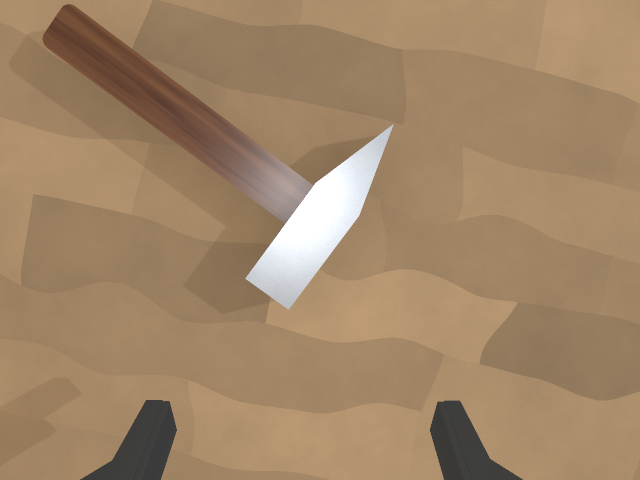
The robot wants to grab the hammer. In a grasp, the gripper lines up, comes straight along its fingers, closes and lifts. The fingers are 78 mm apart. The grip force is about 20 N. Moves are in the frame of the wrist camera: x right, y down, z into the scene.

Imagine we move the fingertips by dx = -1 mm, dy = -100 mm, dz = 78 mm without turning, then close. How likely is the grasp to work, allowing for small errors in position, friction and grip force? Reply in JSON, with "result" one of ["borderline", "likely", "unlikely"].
{"result": "unlikely"}

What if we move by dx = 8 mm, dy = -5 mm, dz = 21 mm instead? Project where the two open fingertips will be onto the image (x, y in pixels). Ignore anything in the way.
(219, 373) and (437, 374)

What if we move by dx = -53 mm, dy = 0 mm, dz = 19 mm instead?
(42, 390) and (268, 391)
